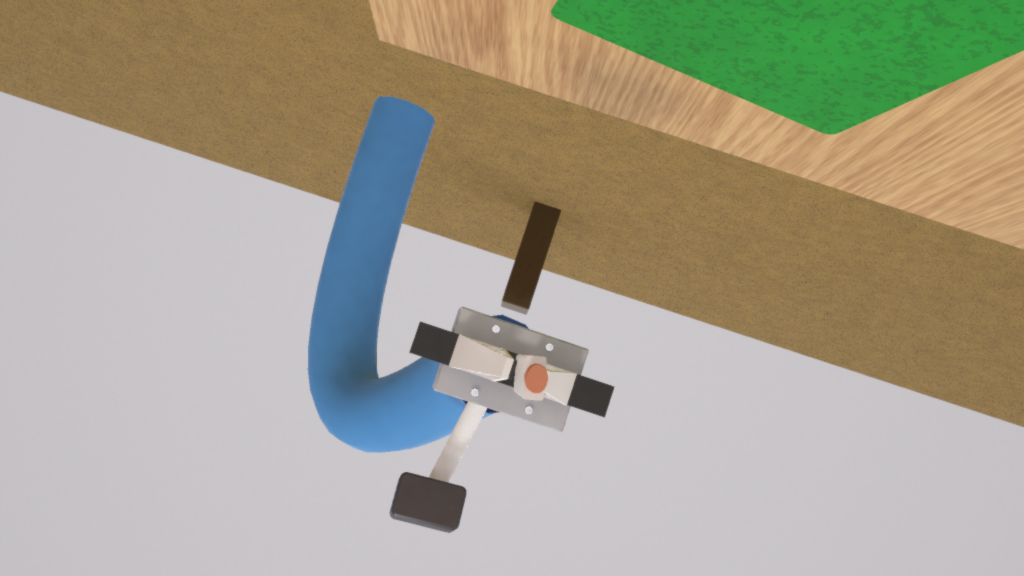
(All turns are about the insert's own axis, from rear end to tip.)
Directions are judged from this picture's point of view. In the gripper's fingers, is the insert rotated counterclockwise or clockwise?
counterclockwise

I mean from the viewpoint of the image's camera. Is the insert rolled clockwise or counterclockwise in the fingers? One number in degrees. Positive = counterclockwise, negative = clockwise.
14

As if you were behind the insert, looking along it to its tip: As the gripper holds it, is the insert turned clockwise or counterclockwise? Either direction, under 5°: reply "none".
clockwise
